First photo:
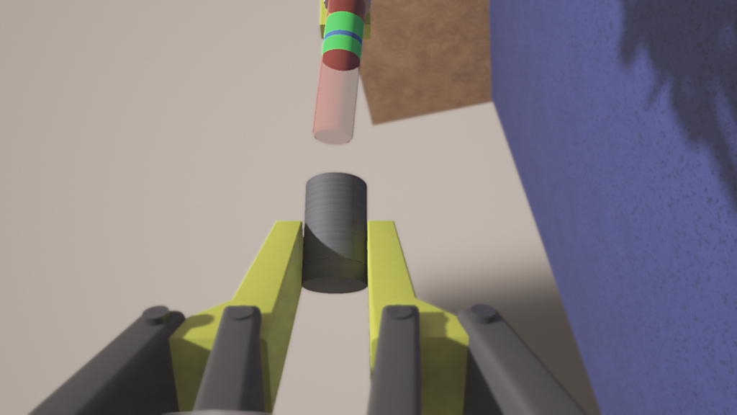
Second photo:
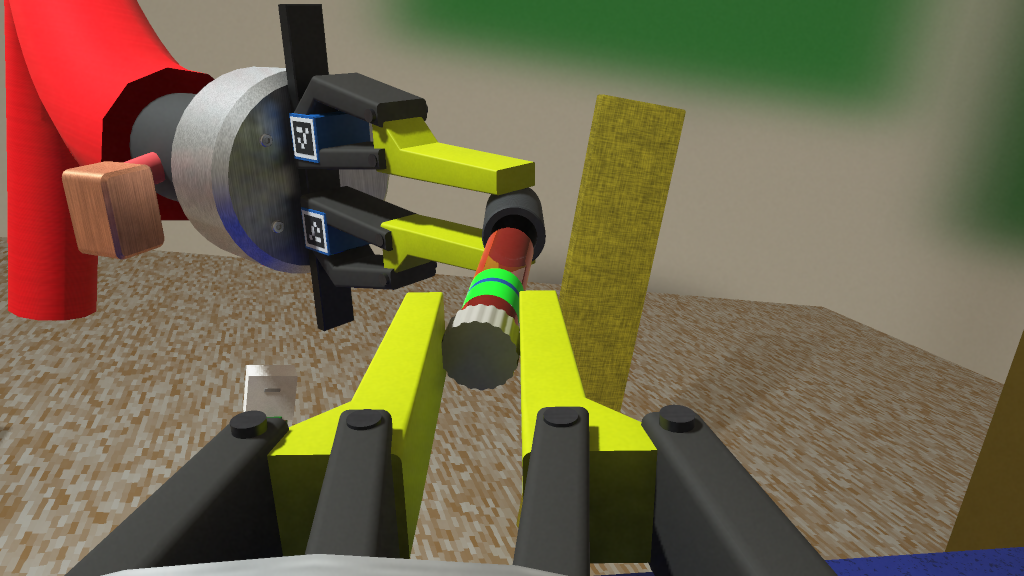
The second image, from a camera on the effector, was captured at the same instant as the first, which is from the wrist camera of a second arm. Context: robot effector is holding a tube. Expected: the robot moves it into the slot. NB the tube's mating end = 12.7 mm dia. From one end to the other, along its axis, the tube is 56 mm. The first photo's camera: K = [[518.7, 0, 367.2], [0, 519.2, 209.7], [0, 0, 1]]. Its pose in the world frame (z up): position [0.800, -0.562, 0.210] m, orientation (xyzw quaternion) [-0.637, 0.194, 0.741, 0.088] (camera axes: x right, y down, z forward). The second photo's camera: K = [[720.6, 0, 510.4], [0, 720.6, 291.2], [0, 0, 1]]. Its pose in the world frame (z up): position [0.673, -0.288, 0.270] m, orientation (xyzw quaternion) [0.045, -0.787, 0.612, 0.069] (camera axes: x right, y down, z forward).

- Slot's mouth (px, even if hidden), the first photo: [336, 185]
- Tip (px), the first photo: [332, 137]
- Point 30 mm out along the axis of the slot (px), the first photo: [338, 100]
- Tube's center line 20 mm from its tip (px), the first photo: [338, 80]
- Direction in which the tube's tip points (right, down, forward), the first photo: [-0.08, 0.96, -0.28]
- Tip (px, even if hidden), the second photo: [510, 248]
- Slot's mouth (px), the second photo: [513, 237]
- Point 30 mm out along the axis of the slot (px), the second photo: [513, 271]
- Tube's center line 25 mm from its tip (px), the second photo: [498, 289]
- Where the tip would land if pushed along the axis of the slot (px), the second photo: [510, 232]
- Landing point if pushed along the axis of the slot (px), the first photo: [331, 183]

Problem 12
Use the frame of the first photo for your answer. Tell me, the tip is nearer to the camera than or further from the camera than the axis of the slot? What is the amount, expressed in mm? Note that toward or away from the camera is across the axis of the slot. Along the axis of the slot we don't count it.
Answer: 0.9 mm nearer

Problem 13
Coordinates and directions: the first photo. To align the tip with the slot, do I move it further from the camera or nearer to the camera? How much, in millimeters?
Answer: 0.9 mm further

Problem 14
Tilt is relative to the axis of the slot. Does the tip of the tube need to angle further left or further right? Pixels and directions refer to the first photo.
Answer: Further right

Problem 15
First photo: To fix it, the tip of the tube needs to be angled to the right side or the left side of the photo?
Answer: It needs to be angled to the right side.

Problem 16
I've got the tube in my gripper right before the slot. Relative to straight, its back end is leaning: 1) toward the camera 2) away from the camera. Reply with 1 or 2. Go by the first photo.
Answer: 1

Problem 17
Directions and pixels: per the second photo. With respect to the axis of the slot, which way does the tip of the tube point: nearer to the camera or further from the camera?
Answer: Nearer

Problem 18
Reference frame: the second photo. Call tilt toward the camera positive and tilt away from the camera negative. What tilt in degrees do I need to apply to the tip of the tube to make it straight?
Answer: -5°
